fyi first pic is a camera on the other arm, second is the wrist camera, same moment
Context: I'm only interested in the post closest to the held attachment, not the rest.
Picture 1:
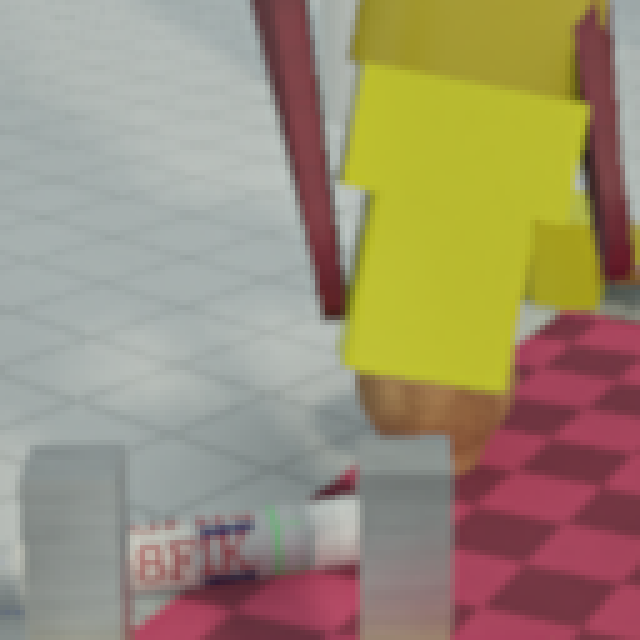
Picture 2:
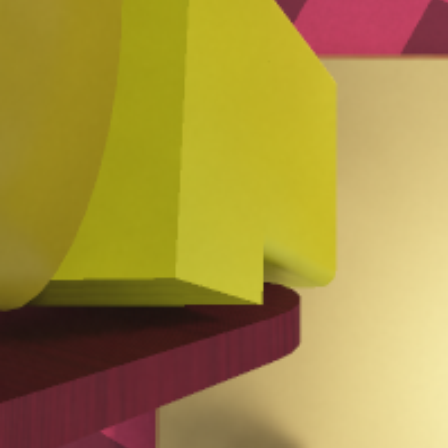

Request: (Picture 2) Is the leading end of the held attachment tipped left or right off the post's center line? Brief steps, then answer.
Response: Leading end at (233, 182)
30 mm back along its center line: (76, 81)
If it were straight, that would be at (176, 164)
The difference has a component of 106.5 px left
At about 15.67 px/mm, that's 106.5 / 15.67 = 6.8 mm
Its tail end leans asin(6.8 / 30) = 13° that way, so its leading end points right
So: right
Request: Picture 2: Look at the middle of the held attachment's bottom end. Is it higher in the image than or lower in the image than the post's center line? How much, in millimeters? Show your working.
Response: Leading end at (233, 182), post at (245, 201)
Gap along the axis ≈ 11.0 mm
Pushed straight on, it lands at (246, 186)
Its miss has a component of 15.4 px up in the image
Scale that way ≈ 9.46 px/mm
Offset = 15.4 / 9.46 = 1.6 mm
So: 1.6 mm higher
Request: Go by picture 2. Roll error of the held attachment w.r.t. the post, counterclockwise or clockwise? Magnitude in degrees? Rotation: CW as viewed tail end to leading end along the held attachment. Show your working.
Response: Across its leading end, its midline runs from (230, 288) to (237, 82)
Matched to the post, that would run from (227, 288) to (239, 81)
So it's rolled about 1° counterclockwise
So: 1° counterclockwise
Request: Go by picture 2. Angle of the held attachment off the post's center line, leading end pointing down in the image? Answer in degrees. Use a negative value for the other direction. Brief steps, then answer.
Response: Leading end at (233, 182)
30 mm back along its center line: (76, 81)
If it were straight, that would be at (176, 164)
The difference has a component of 85.9 px up in the image
At about 15.75 px/mm, that's 85.9 / 15.75 = 5.5 mm
Its tail end leans asin(5.5 / 30) = 11° that way, so its leading end points down in the image
So: 11
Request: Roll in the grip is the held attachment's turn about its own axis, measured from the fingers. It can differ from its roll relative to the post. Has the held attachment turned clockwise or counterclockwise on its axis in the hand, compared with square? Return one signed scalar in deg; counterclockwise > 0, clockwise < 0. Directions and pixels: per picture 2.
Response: 4
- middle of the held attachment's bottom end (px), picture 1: (418, 370)
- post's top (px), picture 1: (404, 454)
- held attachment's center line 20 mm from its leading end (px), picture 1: (446, 210)
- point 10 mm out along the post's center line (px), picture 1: (404, 378)
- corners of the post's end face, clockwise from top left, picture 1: (358, 437), (448, 435), (452, 471), (358, 473)
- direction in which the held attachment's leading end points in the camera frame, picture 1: [-0.18, 0.98, 0.04]
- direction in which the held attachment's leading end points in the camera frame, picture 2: [0.30, 0.25, 0.92]
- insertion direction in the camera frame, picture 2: [0.08, 0.07, 0.99]
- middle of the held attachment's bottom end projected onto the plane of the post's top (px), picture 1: (417, 453)
